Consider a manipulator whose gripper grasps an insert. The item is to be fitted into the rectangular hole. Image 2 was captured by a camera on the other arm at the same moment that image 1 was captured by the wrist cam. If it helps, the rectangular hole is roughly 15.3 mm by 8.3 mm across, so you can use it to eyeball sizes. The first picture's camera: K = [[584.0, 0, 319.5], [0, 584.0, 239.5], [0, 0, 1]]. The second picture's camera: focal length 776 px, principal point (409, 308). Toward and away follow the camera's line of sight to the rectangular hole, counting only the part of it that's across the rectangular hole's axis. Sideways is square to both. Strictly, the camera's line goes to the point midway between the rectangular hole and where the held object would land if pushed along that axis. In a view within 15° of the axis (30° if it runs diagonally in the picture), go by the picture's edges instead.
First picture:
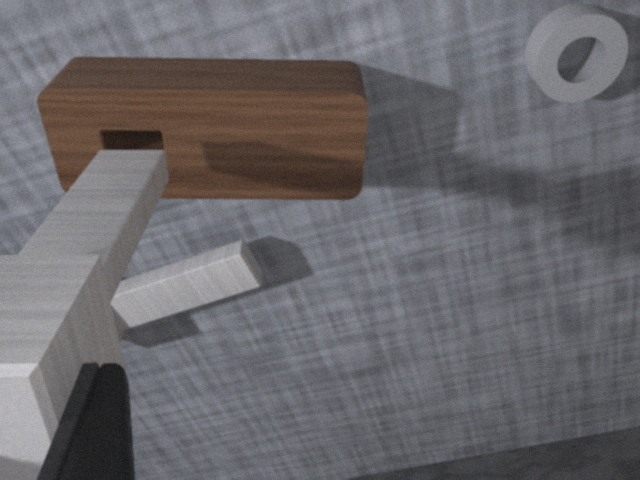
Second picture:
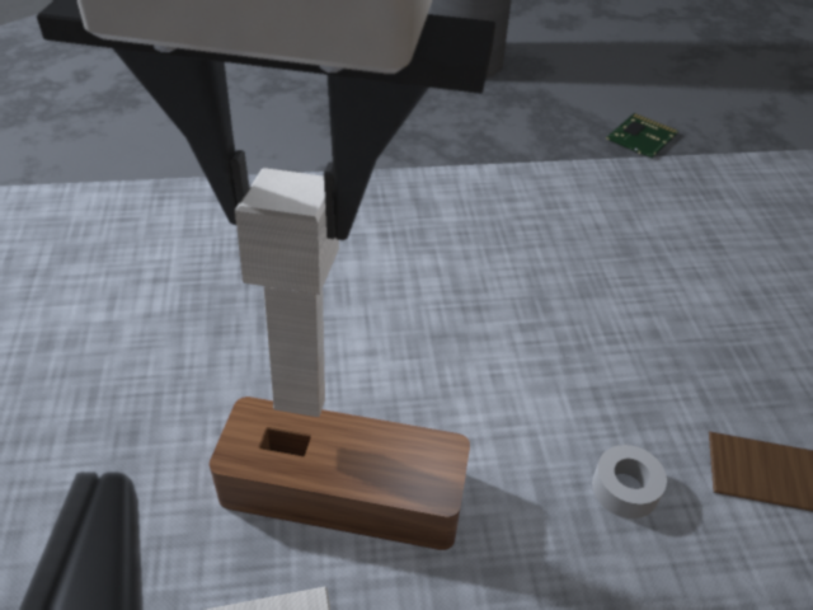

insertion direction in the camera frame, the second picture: [-0.04, 0.70, 0.71]
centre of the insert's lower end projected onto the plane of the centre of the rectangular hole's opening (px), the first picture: (150, 133)
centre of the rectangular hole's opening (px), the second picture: (285, 441)
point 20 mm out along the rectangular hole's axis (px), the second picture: (280, 404)
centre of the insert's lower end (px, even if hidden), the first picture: (135, 164)
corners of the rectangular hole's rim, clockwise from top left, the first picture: (100, 131), (161, 131), (165, 160), (107, 159)
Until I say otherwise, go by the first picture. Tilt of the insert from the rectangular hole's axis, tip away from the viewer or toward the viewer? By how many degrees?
5 degrees away
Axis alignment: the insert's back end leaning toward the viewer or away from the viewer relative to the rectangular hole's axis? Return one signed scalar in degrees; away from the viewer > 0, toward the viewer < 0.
-5
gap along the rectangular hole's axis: 16.0 mm
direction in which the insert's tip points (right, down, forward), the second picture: [-0.05, 0.77, 0.64]
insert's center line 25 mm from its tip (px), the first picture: (103, 215)
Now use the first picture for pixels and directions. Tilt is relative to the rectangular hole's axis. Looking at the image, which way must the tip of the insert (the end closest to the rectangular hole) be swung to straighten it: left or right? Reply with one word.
left
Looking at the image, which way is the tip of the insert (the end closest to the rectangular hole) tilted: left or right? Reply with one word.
right
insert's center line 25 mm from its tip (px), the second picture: (296, 348)
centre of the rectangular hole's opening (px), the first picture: (133, 146)
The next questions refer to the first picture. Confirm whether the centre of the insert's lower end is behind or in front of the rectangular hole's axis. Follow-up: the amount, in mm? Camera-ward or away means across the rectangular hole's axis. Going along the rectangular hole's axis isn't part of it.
5.6 mm in front
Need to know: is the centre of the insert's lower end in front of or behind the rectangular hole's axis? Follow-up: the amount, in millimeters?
5.6 mm in front
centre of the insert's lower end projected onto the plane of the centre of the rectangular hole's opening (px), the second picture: (302, 435)
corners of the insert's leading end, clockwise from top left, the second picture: (281, 394), (323, 401), (317, 417), (275, 410)
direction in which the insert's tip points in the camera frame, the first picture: [-0.02, -0.52, 0.86]
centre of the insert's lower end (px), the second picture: (299, 405)
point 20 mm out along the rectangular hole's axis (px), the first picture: (113, 186)
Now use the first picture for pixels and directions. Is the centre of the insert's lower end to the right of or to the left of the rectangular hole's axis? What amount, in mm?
2.2 mm right
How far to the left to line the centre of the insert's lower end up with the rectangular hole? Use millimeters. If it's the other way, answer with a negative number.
2.2
